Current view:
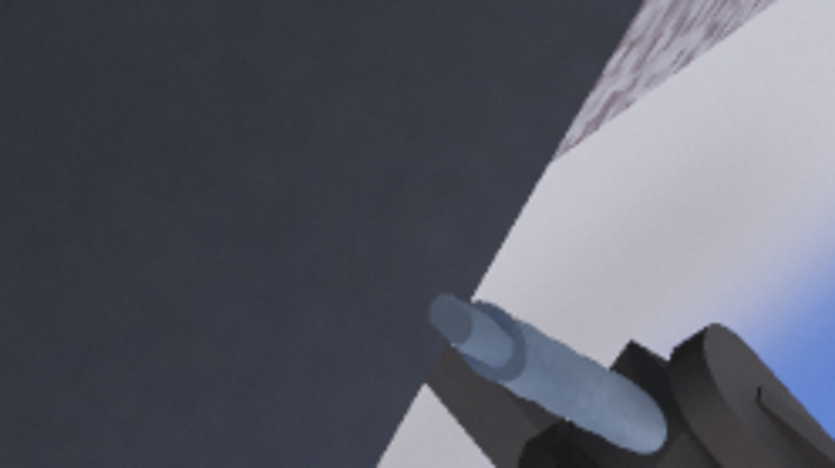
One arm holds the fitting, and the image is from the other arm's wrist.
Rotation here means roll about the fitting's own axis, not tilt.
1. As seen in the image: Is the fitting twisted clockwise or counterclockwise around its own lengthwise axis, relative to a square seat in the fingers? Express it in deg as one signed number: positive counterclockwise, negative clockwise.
27
